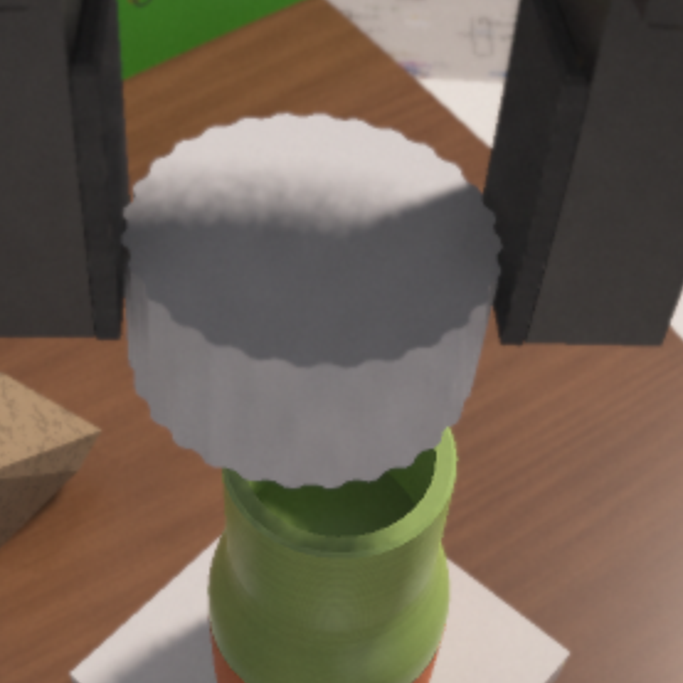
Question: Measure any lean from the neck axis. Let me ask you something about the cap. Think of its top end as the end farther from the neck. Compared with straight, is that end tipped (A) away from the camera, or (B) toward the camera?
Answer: A
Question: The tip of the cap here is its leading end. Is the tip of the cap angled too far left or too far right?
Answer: Too far left
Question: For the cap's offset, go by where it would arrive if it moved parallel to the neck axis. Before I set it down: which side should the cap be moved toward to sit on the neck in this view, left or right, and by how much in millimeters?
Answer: Right, 4.2 millimeters
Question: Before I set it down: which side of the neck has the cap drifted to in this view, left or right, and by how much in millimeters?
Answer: Left, 4.2 millimeters
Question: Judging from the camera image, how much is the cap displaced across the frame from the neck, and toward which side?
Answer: 4.2 mm toward the left
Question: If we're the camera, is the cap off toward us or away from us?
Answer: toward us
